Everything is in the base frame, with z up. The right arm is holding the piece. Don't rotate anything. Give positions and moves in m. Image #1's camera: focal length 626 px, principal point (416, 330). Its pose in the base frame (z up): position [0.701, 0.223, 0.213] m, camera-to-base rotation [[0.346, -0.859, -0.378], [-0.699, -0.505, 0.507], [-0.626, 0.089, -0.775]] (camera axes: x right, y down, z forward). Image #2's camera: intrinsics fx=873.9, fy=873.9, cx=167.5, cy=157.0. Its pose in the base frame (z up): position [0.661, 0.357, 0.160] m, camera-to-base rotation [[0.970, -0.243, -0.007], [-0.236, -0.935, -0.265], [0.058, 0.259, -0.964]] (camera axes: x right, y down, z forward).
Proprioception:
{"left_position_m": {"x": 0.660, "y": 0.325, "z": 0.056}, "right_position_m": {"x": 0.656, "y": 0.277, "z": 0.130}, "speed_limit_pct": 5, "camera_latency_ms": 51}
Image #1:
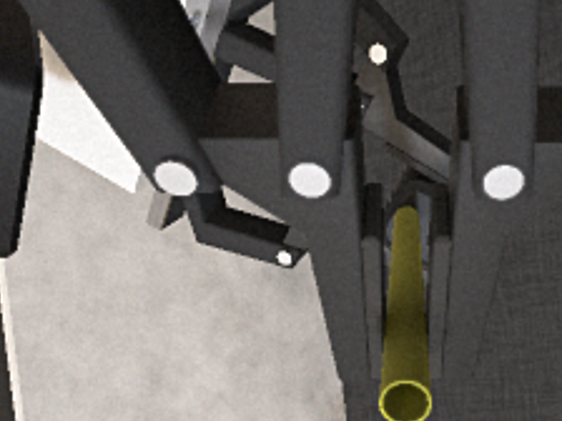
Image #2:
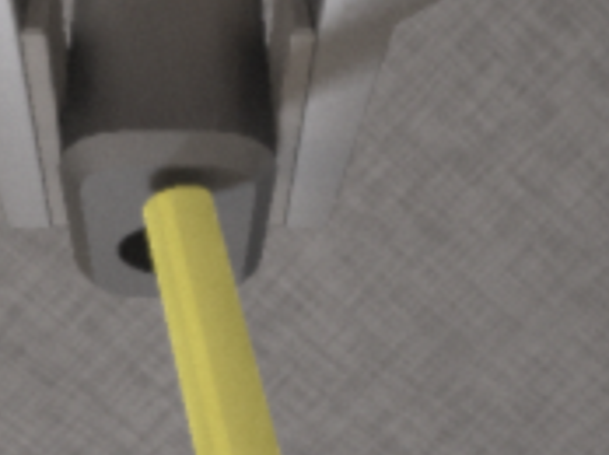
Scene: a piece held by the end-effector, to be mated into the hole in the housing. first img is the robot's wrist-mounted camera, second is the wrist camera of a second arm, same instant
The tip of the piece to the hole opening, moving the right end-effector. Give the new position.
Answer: {"x": 0.654, "y": 0.268, "z": 0.119}
